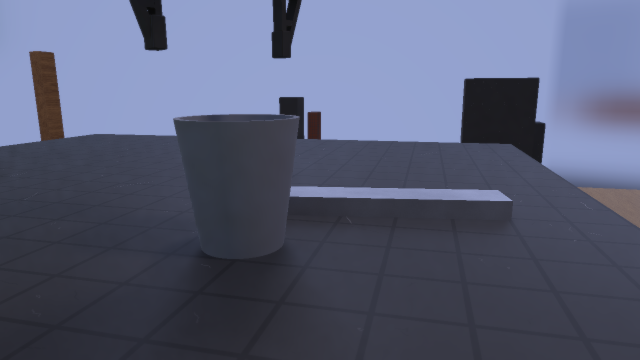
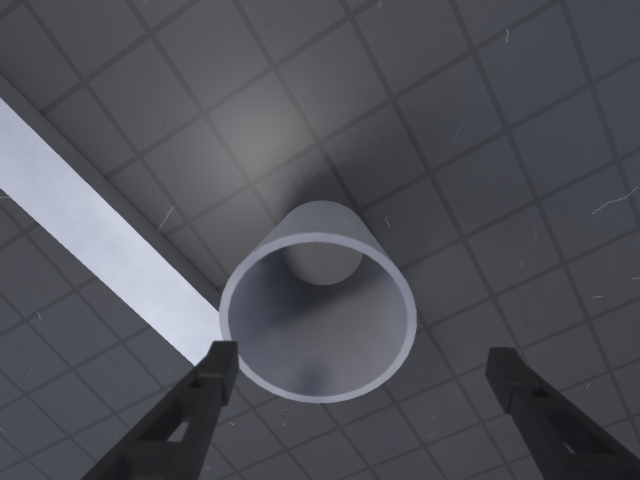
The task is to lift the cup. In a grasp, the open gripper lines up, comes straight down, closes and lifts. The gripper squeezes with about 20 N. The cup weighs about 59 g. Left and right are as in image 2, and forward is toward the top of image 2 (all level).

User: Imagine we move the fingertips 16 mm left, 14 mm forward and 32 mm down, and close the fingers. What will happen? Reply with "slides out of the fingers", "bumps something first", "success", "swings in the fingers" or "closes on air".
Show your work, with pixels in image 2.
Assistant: Open fingertips: (209, 268) and (414, 272)
Their height above the table: 87 mm
Way in: clear.
Between the pads: nothing. They close 4 mm short of it.
Answer: closes on air

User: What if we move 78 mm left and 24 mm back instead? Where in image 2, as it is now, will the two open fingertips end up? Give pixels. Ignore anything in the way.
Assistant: (3, 412) and (228, 418)

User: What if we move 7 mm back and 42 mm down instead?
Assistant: (262, 303) and (447, 307)

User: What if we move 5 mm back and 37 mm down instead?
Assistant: (260, 306) and (450, 310)

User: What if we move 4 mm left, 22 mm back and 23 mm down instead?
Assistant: (245, 366) and (445, 371)
